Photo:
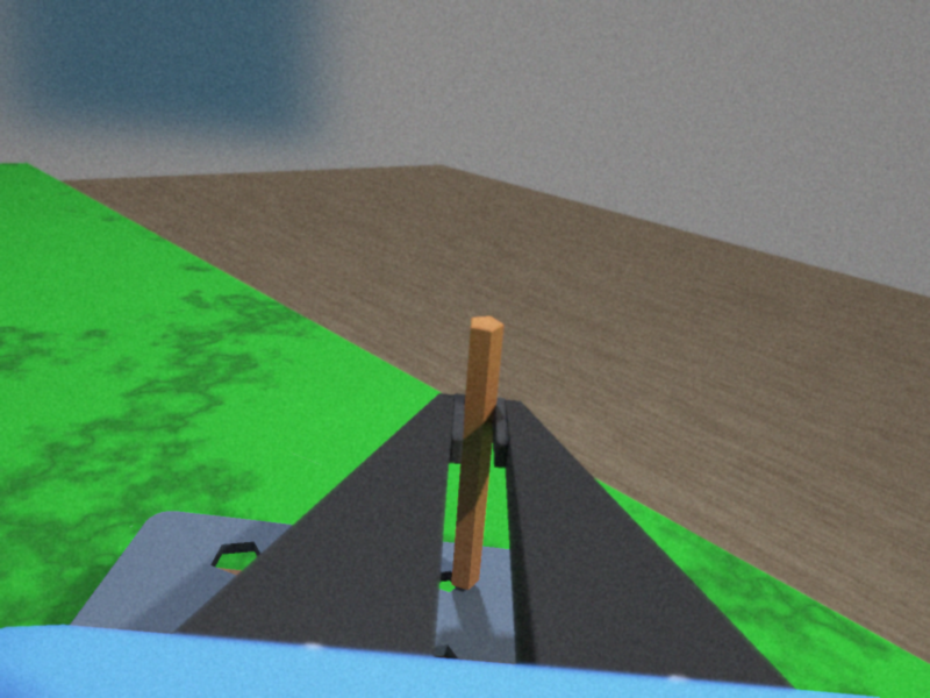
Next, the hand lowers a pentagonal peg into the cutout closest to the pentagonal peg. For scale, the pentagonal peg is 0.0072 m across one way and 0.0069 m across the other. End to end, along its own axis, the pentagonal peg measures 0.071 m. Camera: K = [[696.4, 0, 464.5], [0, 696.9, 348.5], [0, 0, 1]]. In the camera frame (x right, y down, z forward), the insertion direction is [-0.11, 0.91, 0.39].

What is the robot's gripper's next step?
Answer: Tilt the pentagonal peg's tail end 3 degrees to the right and 4 degrees away from the viewer, pivoting on its tip. Move the pentagonal peg 4.6 mm to the left and 0.7 mm away from the viewer. Then push it straight in.

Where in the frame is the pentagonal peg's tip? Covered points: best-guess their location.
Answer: (464, 579)

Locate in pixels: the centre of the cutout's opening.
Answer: (445, 580)

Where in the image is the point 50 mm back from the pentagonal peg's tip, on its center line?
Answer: (478, 409)

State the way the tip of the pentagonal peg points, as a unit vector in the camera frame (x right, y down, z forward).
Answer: [-0.06, 0.89, 0.45]

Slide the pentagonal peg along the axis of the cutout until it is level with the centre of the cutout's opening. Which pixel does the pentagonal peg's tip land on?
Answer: (463, 585)
